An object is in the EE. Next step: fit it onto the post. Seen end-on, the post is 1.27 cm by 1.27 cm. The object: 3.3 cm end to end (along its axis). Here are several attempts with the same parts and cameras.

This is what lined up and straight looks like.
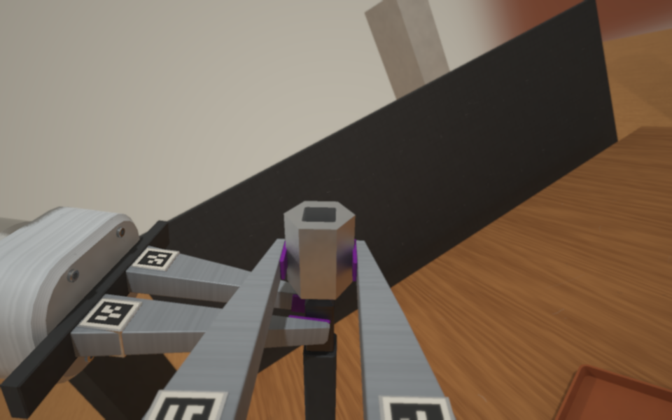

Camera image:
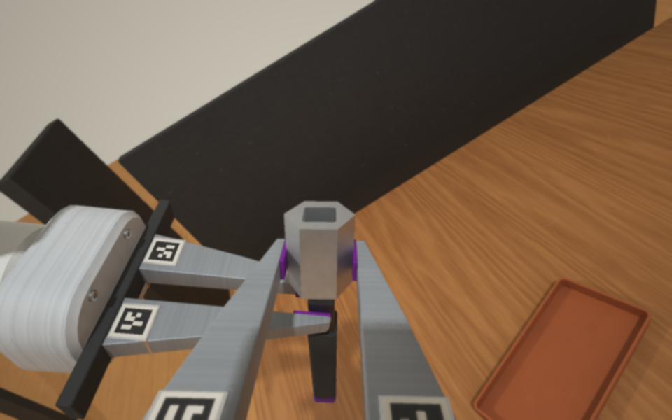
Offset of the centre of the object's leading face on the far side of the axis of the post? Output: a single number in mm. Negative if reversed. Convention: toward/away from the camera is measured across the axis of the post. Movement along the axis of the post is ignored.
-6
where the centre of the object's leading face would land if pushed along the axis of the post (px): (321, 303)
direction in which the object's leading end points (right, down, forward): [-0.01, 0.90, 0.44]

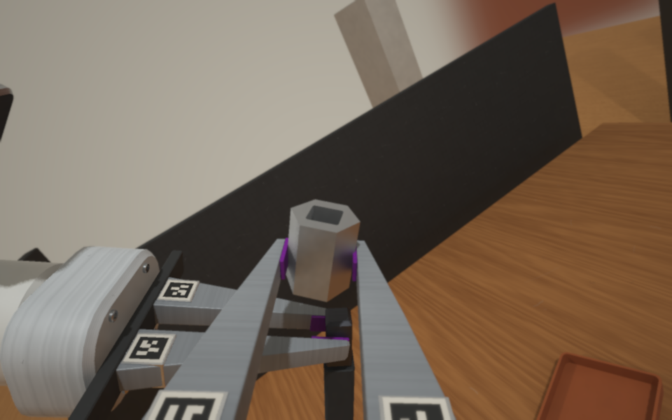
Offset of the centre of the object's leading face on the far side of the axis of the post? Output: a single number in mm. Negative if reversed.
-8
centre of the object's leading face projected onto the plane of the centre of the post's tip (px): (318, 326)
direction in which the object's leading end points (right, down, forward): [-0.12, 0.89, 0.44]

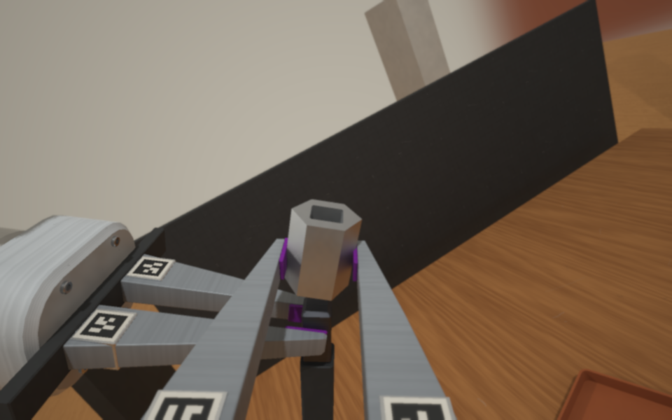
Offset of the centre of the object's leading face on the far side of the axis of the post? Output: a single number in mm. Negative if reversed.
+3
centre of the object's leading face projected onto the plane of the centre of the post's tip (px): (316, 299)
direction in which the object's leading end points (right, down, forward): [-0.16, 0.90, 0.41]

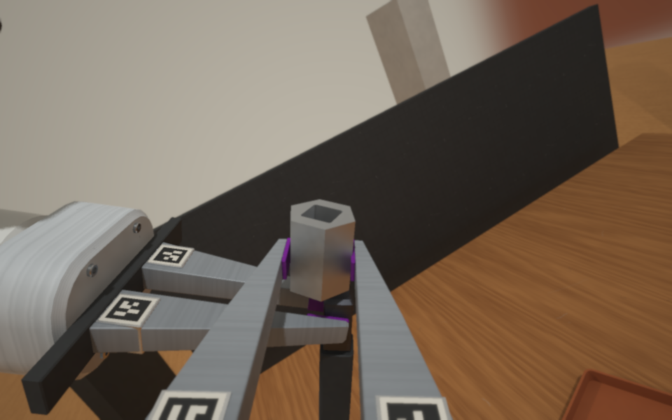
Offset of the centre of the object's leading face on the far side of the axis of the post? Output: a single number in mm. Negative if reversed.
+1
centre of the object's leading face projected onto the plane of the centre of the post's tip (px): (318, 291)
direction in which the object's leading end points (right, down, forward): [-0.06, 0.91, 0.41]

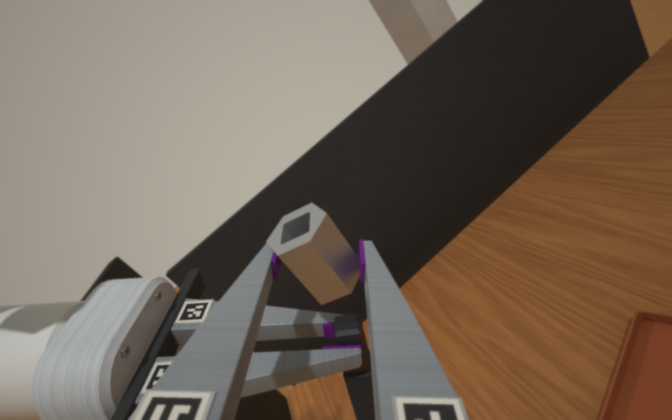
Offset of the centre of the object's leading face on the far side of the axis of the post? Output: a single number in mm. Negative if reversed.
+2
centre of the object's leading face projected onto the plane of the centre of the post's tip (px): (346, 318)
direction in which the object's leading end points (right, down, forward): [0.49, 0.70, 0.52]
